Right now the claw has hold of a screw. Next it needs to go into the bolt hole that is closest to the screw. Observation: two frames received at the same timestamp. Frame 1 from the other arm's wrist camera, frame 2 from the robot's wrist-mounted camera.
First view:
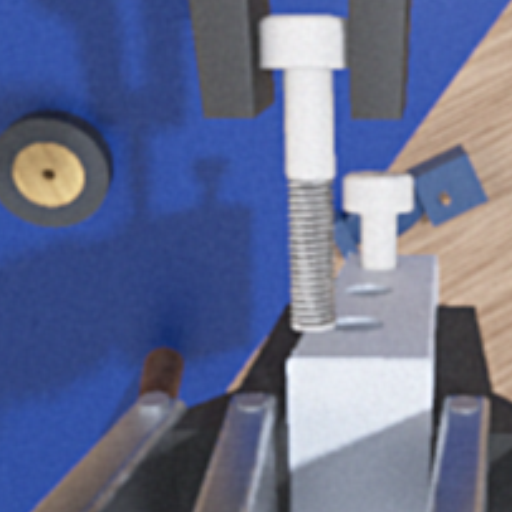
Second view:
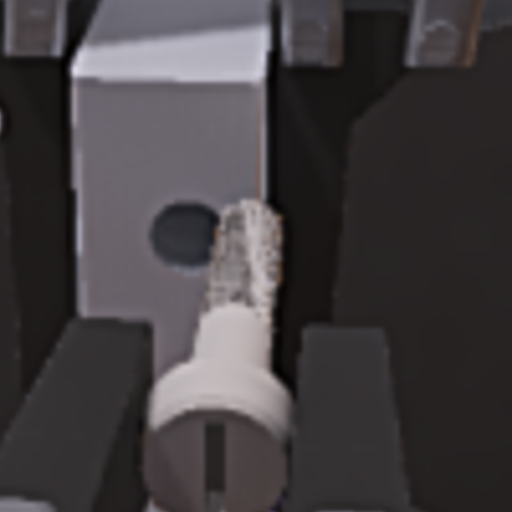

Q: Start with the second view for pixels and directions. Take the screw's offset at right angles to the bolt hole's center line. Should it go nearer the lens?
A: No
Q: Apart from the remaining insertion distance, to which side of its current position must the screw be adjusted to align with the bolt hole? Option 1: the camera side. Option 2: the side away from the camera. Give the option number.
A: 2
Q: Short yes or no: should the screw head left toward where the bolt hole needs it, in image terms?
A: Yes
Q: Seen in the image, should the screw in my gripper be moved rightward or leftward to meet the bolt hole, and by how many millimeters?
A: Leftward, 7 mm
